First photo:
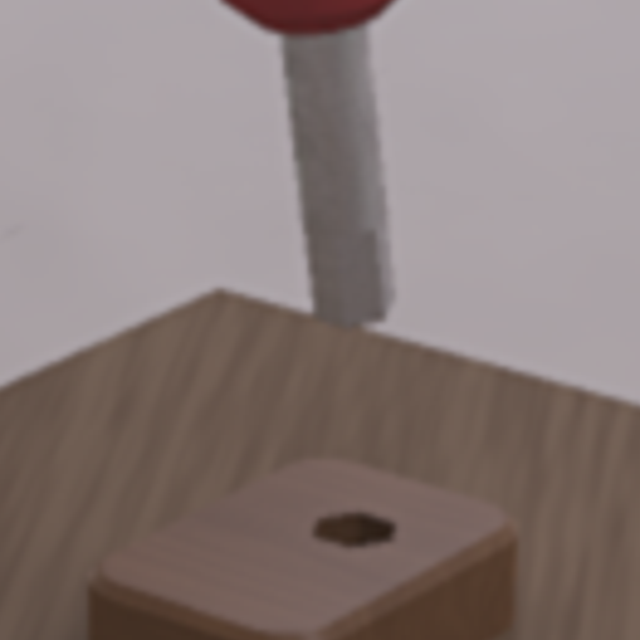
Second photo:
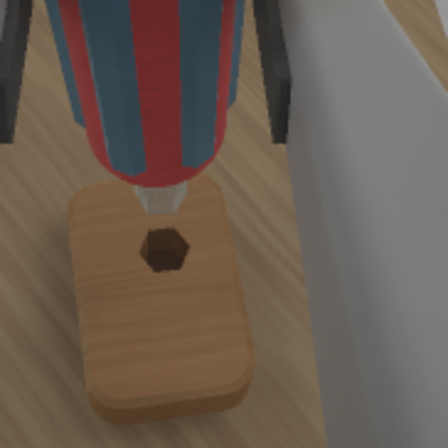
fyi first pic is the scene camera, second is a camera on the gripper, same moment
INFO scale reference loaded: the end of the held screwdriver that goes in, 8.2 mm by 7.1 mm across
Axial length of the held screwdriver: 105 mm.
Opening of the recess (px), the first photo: (354, 529)
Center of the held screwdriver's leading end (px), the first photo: (355, 313)
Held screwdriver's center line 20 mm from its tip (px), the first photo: (333, 121)
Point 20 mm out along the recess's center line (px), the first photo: (359, 340)
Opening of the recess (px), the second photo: (164, 249)
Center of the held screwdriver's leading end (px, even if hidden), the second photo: (161, 193)
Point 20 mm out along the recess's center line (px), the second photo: (166, 201)
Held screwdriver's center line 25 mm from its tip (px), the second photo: (157, 142)
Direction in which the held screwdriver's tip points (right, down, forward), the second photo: [0.04, 0.47, 0.88]
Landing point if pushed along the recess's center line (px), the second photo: (159, 248)
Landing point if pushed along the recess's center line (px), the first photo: (349, 526)
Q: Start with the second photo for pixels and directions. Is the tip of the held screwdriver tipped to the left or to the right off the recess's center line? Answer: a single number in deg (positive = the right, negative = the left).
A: 1.7
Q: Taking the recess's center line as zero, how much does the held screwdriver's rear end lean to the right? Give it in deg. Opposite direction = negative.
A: -1.7
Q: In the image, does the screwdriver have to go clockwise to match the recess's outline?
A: No.
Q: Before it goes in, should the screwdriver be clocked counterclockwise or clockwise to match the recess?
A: counterclockwise
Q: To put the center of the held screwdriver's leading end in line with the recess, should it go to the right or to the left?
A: Right
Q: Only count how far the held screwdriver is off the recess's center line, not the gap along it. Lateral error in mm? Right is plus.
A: -1 mm
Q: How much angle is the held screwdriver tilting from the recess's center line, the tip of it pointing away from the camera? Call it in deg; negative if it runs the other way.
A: 8.4
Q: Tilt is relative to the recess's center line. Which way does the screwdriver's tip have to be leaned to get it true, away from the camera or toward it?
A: Toward
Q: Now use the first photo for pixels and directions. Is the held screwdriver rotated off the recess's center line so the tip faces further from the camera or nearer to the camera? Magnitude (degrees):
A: Further, 4.7 degrees
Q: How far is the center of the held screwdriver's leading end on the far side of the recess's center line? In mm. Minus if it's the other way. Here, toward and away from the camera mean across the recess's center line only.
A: 1
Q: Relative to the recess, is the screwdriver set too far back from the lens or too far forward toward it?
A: Too far back from the lens, 1 mm.
